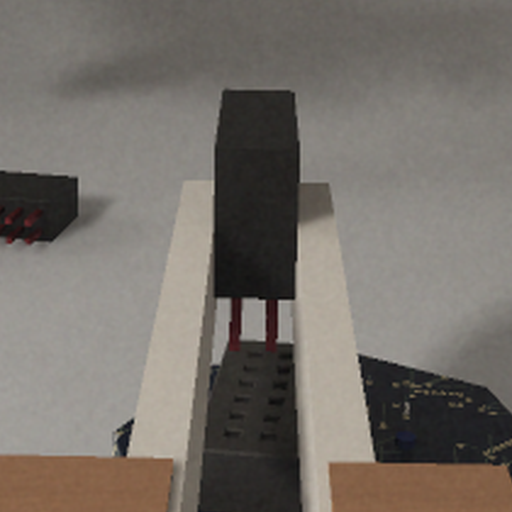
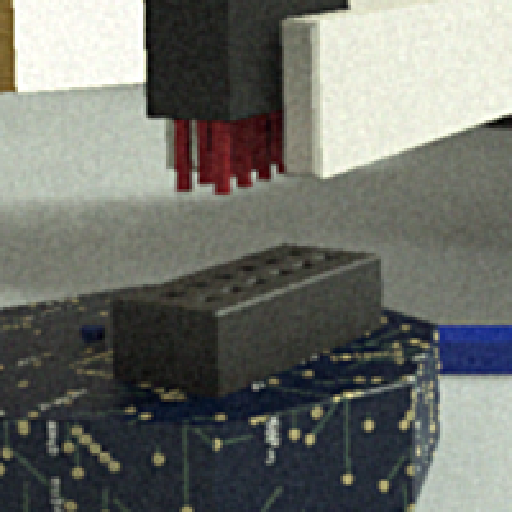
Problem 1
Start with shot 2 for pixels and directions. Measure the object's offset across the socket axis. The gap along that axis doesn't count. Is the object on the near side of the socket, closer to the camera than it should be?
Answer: Yes
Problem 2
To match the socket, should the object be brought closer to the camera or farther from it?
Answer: Farther
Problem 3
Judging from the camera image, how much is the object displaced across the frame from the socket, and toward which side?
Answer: 0.6 mm toward the right
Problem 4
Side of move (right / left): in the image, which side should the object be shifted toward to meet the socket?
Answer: Left
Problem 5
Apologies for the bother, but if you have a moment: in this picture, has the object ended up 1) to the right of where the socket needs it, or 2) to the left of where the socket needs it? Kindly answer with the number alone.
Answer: 1
